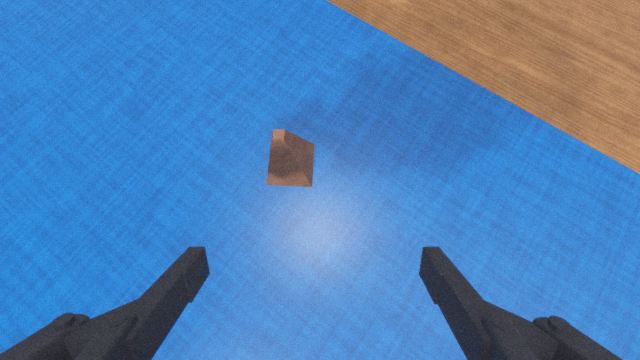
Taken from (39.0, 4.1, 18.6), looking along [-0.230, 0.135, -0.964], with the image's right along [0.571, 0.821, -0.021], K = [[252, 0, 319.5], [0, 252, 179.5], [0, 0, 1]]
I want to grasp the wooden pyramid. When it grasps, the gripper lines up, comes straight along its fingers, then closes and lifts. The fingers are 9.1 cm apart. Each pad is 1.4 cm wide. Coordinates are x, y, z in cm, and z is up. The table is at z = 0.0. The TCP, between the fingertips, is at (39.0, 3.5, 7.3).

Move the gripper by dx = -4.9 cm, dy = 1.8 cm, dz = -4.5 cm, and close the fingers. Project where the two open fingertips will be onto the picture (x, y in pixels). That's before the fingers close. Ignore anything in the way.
(227, 177) and (366, 176)

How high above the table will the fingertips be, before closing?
2.8 cm

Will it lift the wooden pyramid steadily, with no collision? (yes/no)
no

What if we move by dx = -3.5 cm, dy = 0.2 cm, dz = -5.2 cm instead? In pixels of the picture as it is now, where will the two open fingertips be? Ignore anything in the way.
(221, 209) and (359, 209)

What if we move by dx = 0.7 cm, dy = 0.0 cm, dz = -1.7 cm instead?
(230, 271) and (417, 271)

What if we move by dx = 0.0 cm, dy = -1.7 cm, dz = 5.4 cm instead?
(24, 317) and (452, 320)

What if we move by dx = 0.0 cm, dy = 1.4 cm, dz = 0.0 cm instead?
(236, 240) and (446, 240)
